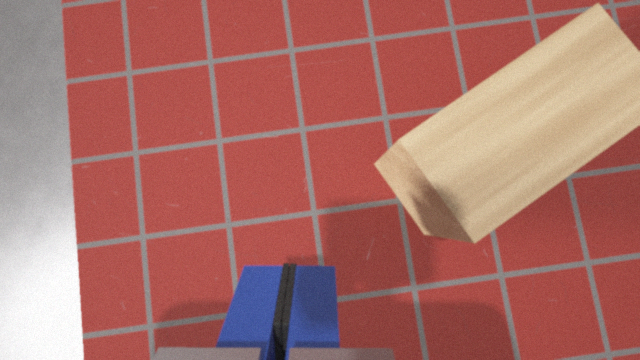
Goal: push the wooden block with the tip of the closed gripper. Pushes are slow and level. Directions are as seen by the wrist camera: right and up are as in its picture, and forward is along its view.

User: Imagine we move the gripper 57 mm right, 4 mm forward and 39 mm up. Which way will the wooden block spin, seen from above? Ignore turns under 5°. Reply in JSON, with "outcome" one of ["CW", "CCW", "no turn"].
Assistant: {"outcome": "no turn"}

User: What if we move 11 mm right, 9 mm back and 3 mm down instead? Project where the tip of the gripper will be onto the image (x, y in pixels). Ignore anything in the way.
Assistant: (325, 310)
